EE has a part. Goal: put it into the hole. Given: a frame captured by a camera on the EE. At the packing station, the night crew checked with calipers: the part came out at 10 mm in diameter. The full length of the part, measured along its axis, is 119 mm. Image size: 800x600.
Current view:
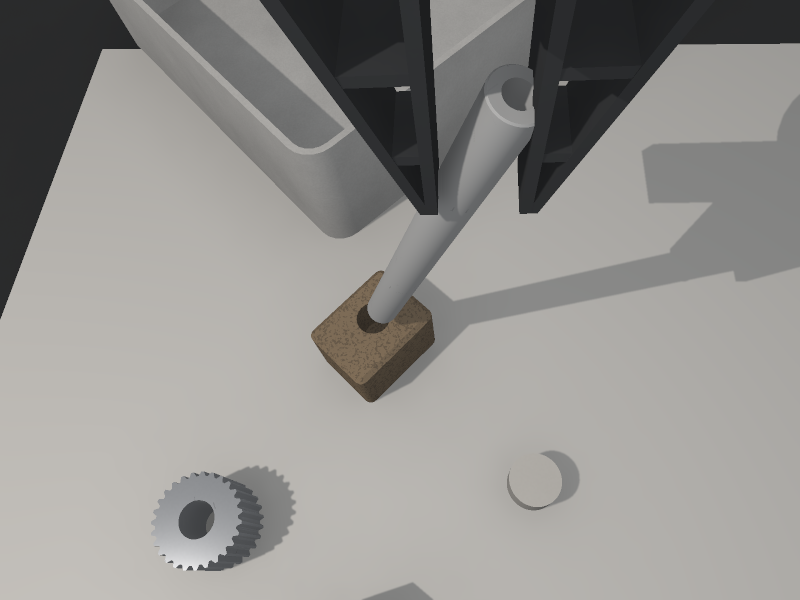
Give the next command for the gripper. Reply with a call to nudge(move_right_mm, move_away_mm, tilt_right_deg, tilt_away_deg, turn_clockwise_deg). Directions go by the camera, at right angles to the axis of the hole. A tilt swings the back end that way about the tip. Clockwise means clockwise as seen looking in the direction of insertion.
nudge(-4.0, 2.4, -13, 13, 0)
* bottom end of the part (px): (382, 308)
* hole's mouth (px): (373, 318)
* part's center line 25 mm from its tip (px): (396, 286)
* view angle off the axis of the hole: 24 degrees
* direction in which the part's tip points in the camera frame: [-0.18, 0.26, 0.95]
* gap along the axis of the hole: 10.5 mm
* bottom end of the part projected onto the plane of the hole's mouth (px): (386, 320)
